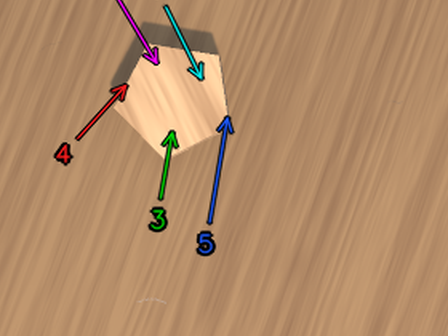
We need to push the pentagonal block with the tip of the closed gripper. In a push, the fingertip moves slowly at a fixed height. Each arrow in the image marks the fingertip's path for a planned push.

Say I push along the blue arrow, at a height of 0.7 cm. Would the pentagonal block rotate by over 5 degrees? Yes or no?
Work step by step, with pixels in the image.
The push goes from (209, 222) to (227, 118).
In the image, it goes mostly up.
The center of mass is at (176, 99).
The push's line passes right of the center of mass.
Pushing up, right of the center of mass, turns it counterclockwise.
Answer: Yes
